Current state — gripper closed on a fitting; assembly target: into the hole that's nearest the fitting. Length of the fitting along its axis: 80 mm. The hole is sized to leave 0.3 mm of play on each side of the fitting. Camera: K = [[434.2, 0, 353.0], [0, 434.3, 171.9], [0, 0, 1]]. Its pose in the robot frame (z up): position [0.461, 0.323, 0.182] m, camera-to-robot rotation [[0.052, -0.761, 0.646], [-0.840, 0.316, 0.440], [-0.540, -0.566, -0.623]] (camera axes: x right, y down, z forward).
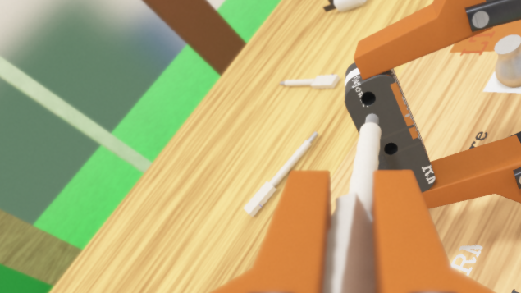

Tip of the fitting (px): [372, 119]
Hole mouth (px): [368, 98]
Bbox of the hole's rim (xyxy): [361, 92, 375, 105]
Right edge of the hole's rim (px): [375, 97]
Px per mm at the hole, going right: 3.1
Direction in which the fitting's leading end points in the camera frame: [0.09, -0.48, 0.87]
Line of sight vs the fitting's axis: 22°
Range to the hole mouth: 14.3 cm
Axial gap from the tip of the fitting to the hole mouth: 10 mm
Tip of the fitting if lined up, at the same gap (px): [369, 109]
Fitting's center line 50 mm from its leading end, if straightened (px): [382, 211]
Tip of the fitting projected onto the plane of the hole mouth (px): [371, 108]

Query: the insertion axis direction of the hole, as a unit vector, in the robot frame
[0.93, 0.23, -0.27]

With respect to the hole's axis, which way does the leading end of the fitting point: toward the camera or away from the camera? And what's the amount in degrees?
Away, 1°

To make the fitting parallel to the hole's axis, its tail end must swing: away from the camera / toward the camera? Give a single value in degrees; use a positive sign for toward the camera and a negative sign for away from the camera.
-1

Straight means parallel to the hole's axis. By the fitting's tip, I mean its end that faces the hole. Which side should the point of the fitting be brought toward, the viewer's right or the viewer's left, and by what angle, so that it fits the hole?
The viewer's left, 5°

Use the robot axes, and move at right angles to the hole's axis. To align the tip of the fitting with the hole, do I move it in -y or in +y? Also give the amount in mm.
-y, 1 mm

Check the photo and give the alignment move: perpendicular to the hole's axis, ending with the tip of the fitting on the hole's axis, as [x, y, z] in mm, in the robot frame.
[1.1, -0.8, 3.1]

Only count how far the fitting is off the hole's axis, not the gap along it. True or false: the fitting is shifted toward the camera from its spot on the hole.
False

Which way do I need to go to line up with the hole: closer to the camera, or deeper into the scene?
Closer to the camera.

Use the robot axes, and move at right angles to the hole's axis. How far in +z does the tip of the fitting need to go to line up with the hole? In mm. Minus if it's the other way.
3
